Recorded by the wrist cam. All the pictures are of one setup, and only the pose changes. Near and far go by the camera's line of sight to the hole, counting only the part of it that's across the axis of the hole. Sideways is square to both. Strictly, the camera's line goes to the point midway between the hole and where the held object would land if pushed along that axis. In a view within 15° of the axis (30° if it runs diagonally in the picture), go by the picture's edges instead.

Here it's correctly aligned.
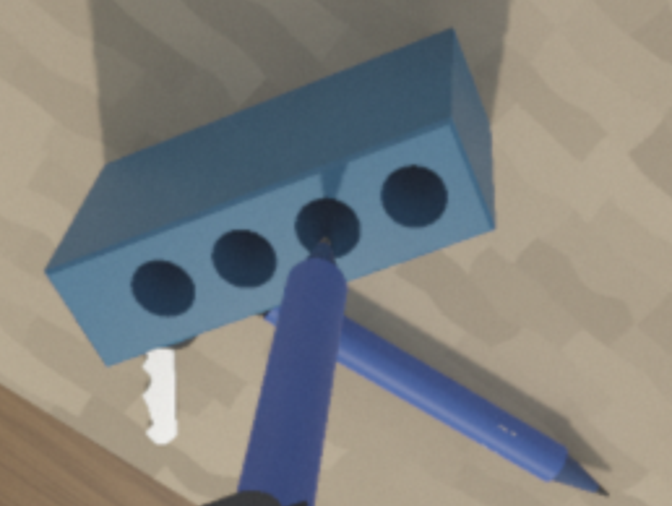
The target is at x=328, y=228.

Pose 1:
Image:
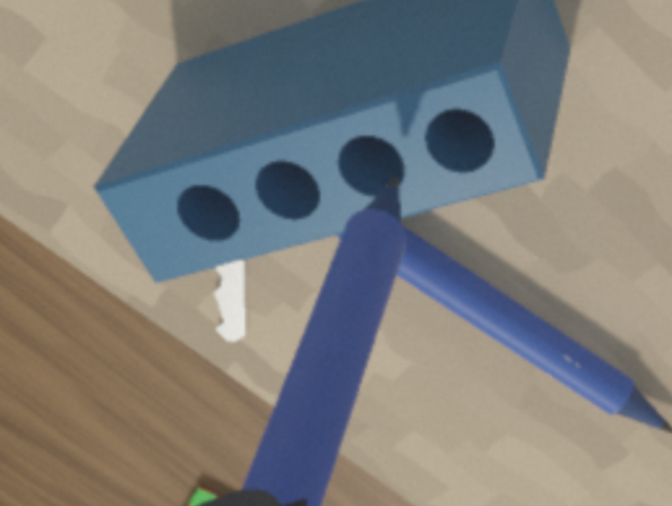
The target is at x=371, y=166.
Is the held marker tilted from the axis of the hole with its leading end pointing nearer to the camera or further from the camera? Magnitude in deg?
0 degrees
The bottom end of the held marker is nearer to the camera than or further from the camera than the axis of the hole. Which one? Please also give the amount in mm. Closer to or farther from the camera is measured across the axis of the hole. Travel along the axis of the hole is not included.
Nearer, 3.5 mm
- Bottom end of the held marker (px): x=395, y=179
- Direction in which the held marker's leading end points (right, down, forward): [0.14, -0.71, 0.69]

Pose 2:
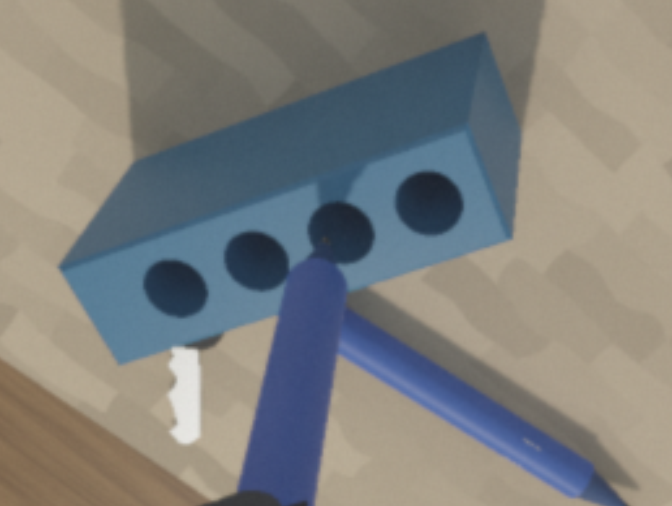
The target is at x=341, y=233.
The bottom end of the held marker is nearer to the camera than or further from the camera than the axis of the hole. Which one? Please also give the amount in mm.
Further, 2.3 mm
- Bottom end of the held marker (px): x=325, y=239
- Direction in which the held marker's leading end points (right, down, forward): [-0.01, -0.62, 0.79]

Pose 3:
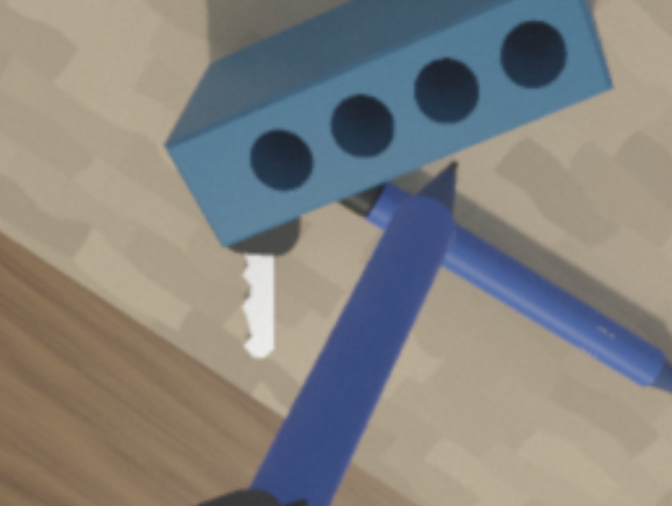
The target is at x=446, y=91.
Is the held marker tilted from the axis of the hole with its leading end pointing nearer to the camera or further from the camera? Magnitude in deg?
Nearer, 13 degrees
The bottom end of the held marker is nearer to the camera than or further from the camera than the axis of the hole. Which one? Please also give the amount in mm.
Further, 3.8 mm
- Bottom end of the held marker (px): x=455, y=162
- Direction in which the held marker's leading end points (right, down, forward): [0.26, -0.73, 0.63]

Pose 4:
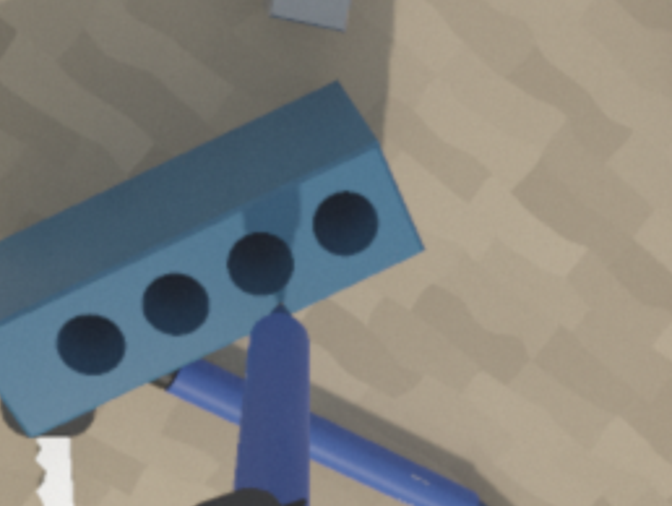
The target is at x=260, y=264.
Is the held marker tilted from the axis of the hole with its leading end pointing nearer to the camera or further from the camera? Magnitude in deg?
Further, 2 degrees
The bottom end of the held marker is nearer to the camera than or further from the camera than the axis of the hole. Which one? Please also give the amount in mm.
Further, 8.9 mm
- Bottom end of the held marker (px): x=281, y=304
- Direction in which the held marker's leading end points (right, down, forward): [-0.11, -0.50, 0.86]

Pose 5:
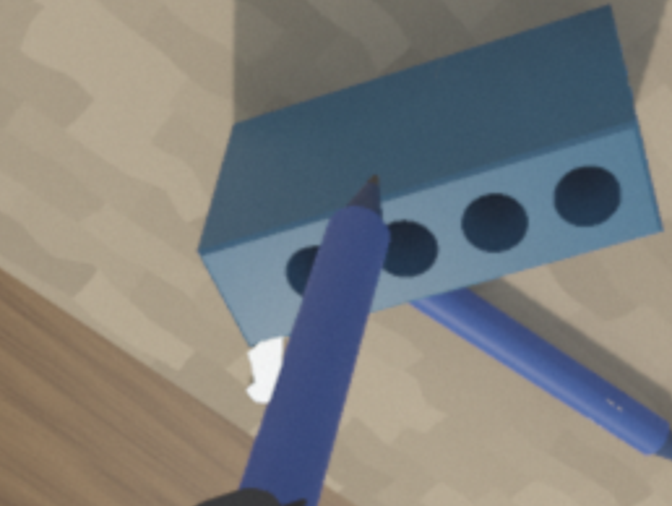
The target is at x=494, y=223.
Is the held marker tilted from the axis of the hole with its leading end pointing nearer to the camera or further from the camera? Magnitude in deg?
Nearer, 3 degrees
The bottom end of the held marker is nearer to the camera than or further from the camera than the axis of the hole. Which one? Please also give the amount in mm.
Nearer, 9.7 mm
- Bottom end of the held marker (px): x=375, y=176
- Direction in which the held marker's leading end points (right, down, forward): [0.10, -0.71, 0.69]

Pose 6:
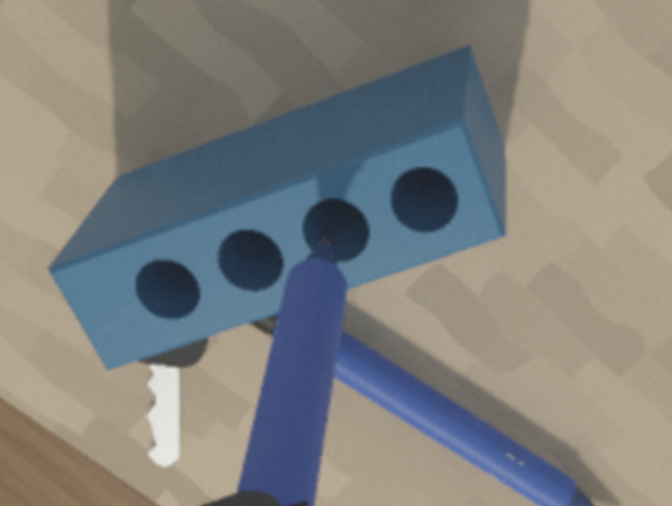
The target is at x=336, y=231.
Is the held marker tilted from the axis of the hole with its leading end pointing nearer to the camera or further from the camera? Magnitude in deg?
Nearer, 3 degrees
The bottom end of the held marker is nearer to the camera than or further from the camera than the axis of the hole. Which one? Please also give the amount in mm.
Further, 1.8 mm
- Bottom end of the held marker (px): x=325, y=239
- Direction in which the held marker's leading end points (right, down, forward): [-0.01, -0.62, 0.79]

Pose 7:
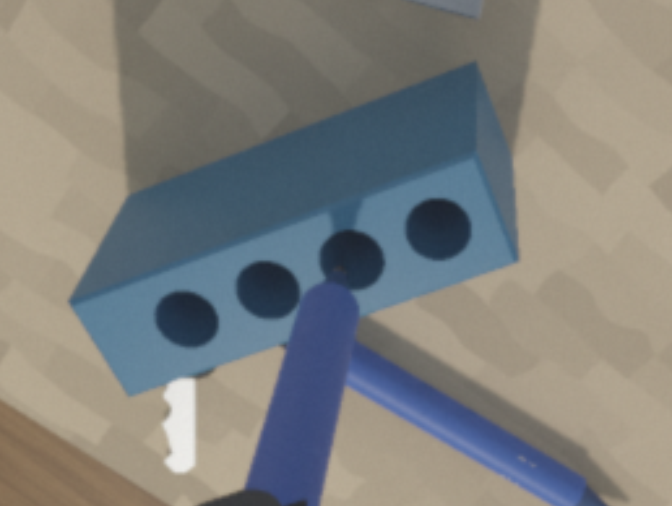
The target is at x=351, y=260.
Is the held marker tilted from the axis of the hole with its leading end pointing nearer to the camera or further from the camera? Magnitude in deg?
Further, 2 degrees
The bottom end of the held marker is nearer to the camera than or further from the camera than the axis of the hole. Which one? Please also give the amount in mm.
Further, 1.3 mm
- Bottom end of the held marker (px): x=340, y=268
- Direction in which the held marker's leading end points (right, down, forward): [0.02, -0.57, 0.82]
